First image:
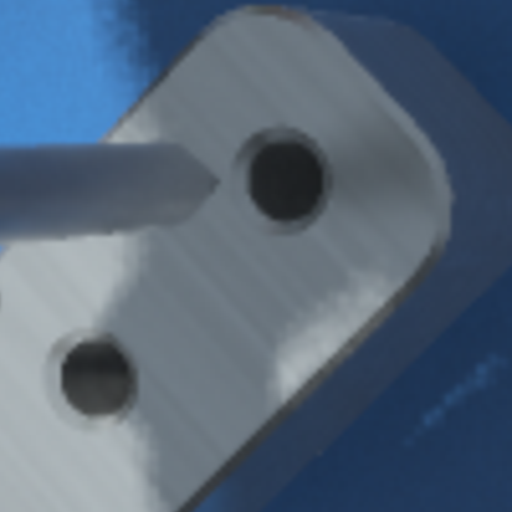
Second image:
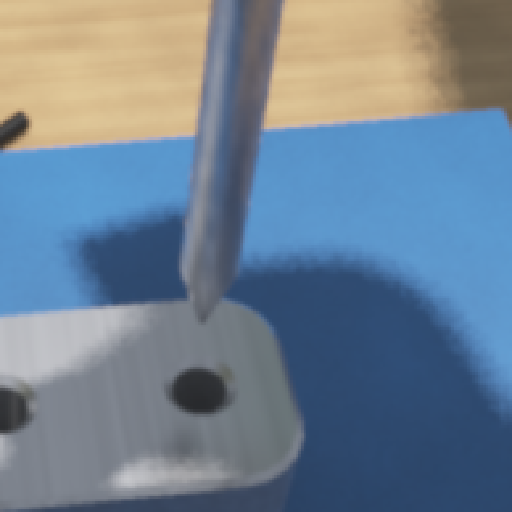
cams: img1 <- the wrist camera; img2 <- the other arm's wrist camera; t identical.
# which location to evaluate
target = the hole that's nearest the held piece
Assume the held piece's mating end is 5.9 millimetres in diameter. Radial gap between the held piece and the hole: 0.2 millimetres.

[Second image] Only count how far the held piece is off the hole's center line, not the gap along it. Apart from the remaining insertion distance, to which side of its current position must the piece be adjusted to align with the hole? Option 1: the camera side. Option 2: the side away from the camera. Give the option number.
1
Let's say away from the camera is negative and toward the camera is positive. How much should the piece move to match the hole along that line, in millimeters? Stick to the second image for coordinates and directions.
+0.7 mm
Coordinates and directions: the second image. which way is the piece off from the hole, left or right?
left
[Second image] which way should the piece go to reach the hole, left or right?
right
